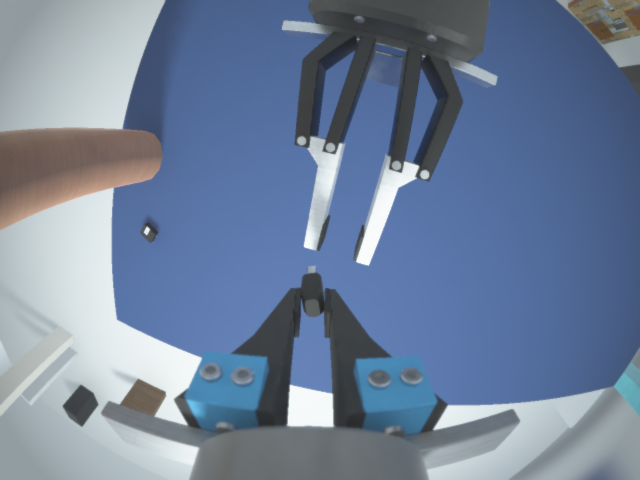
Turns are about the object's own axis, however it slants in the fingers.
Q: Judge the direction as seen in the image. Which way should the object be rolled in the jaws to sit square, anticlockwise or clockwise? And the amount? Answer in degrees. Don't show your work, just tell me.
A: 9° clockwise
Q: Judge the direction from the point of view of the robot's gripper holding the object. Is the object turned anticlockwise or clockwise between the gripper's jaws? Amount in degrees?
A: 9° anticlockwise
